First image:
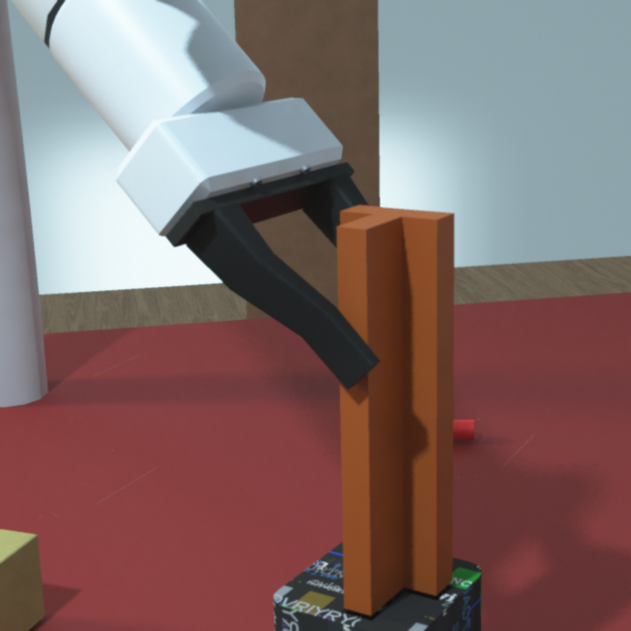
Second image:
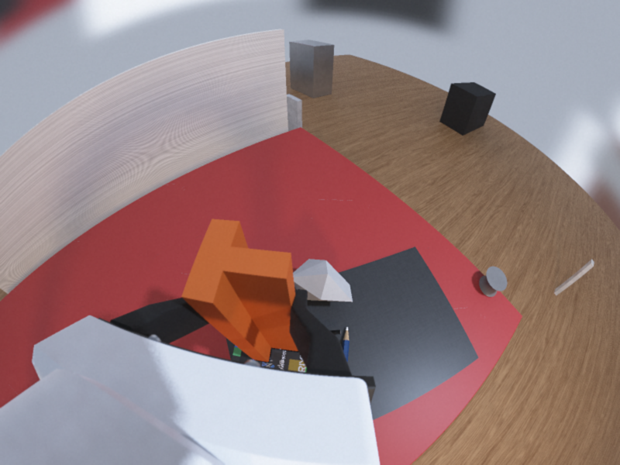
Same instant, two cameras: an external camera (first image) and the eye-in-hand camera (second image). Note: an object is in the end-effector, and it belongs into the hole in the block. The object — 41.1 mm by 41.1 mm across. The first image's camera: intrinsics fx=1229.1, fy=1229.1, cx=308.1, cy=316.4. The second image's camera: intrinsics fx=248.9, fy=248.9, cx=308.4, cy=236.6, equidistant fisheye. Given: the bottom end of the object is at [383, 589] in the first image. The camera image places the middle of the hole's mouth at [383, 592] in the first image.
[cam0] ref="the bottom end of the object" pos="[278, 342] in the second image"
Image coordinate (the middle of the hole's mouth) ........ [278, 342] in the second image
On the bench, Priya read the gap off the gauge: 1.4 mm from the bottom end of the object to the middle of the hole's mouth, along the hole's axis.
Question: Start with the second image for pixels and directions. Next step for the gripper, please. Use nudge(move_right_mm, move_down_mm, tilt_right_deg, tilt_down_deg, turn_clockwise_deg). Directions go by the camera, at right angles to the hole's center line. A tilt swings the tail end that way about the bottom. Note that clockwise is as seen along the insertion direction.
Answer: nudge(-0.1, 0.0, 0, 0, 0)
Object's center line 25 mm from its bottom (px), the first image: [382, 532]
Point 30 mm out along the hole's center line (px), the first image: [382, 524]
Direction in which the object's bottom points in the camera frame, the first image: [0.03, 0.96, 0.26]
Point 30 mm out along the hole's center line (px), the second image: [274, 335]
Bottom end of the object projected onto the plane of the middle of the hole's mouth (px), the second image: [278, 342]
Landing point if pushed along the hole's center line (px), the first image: [383, 593]
